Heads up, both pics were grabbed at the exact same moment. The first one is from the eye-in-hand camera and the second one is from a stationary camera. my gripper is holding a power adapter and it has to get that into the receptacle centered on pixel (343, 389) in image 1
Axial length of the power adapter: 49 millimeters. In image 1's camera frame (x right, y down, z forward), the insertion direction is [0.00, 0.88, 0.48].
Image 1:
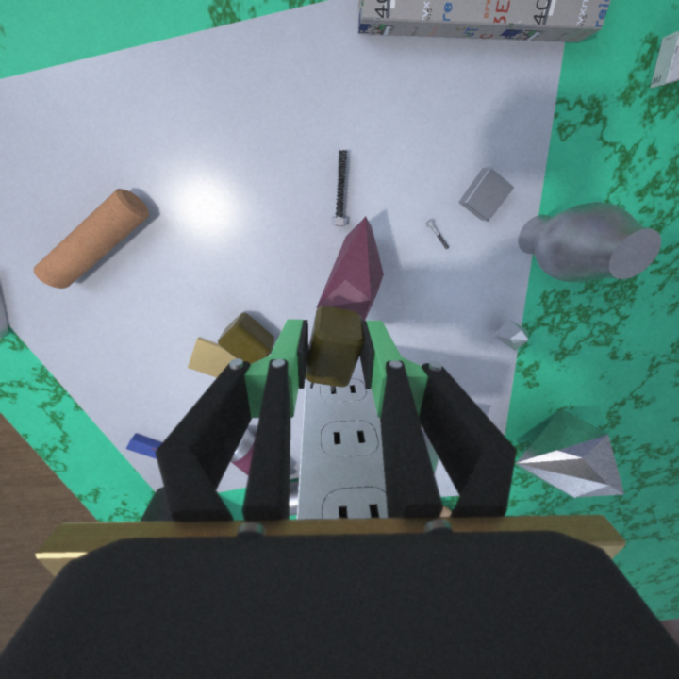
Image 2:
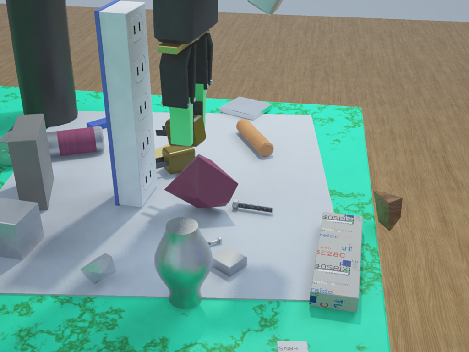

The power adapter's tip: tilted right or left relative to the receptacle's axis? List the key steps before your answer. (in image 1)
Tip at (321, 386)
30 mm back along its center line: (332, 349)
If it were straight, that would be at (320, 343)
The difference has a component of 12.2 px right
At about 1.84 px/mm, that's 12.2 / 1.84 = 6.6 mm
Its back end leans asin(6.6 / 30) = 13° that way, so its tip points left
Answer: Left
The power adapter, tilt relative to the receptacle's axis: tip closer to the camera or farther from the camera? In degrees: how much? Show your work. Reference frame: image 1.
If it were straight, the power adapter would be seen about 52° from end-on
It's seen about 42° from end-on
Its back end leans 52 - 42 = 10° closer to the camera, so its tip points farther from the camera
Answer: 10 deg farther
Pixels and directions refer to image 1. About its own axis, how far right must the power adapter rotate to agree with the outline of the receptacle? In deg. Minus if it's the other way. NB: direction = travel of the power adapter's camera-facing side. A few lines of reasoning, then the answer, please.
Across its tip, its midline runs from (310, 384) to (333, 388)
Matched to the receptacle, that would run from (310, 385) to (333, 387)
So it's rolled about 2° left
Answer: 2
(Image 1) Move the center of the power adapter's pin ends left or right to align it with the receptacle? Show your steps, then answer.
Tip at (321, 386), receptacle at (343, 389)
Gap along the axis ≈ 10.6 mm
Pushed straight in, it lands at (322, 400)
Its miss has a component of 20.7 px left
Scale that way ≈ 1.57 px/mm
Offset = 20.7 / 1.57 = 13.2 mm
Answer: Right
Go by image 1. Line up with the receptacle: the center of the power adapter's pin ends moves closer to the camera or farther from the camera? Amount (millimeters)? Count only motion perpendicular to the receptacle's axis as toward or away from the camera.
10.0 mm farther
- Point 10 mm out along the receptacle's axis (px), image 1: (343, 377)
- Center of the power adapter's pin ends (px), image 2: (159, 130)
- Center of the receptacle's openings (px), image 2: (145, 143)
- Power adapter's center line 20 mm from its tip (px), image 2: (175, 130)
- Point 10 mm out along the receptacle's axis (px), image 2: (154, 144)
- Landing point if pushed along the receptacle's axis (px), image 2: (149, 129)
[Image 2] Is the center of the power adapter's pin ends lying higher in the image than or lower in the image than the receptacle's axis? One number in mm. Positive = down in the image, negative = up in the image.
-14.5
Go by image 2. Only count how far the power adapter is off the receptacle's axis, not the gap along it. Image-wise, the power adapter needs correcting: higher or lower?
Lower
